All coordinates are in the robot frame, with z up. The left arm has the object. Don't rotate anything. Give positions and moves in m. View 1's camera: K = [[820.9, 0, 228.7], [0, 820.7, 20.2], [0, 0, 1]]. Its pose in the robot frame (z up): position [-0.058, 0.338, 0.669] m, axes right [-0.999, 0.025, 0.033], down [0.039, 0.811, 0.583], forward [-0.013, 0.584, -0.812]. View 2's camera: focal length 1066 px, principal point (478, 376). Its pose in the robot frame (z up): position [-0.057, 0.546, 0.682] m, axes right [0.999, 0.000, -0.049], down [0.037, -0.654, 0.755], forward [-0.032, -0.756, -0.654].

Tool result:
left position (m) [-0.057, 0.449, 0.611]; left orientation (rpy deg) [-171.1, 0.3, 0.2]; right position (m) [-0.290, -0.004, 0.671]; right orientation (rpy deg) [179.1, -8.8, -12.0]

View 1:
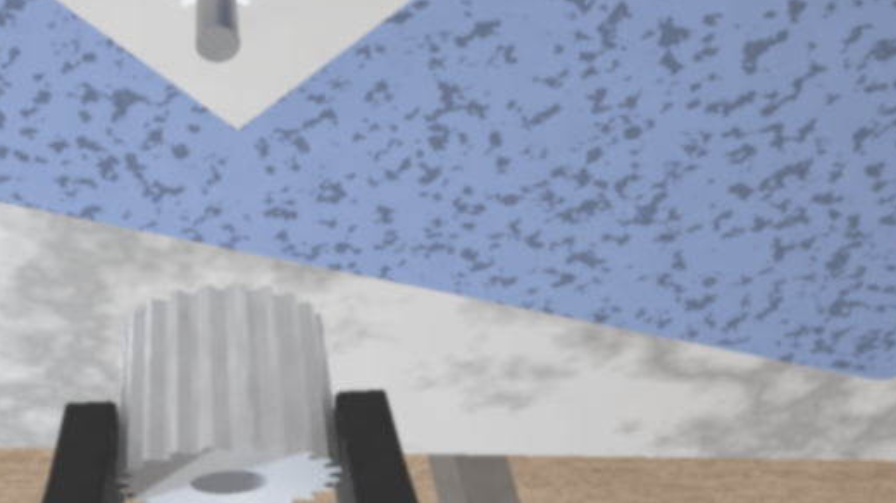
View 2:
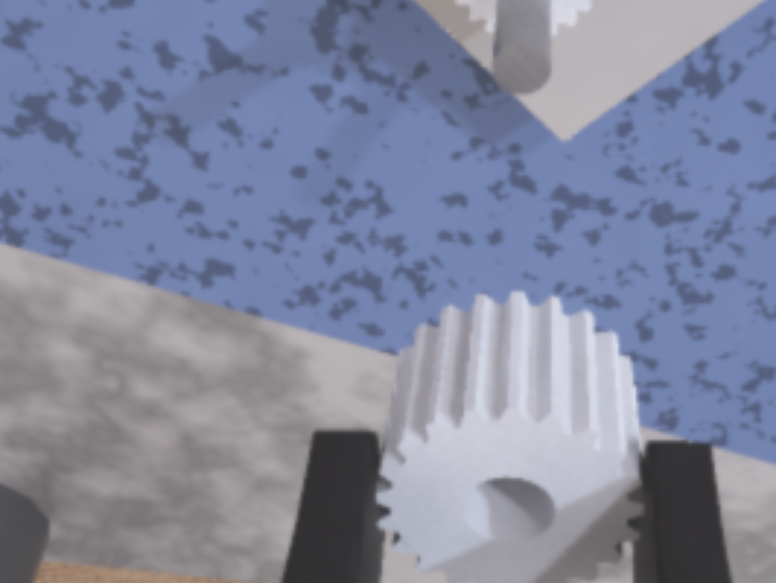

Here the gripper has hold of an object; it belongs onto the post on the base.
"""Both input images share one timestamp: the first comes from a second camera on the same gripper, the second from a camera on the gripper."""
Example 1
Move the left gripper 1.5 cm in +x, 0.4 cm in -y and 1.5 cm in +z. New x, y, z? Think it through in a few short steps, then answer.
Now at [-0.057, 0.449, 0.611]
Move by [0.015, -0.004, 0.015]
x: -0.057 + 0.015 = -0.042
y: 0.449 - 0.004 = 0.445
z: 0.611 + 0.015 = 0.626
Answer: [-0.042, 0.445, 0.626]
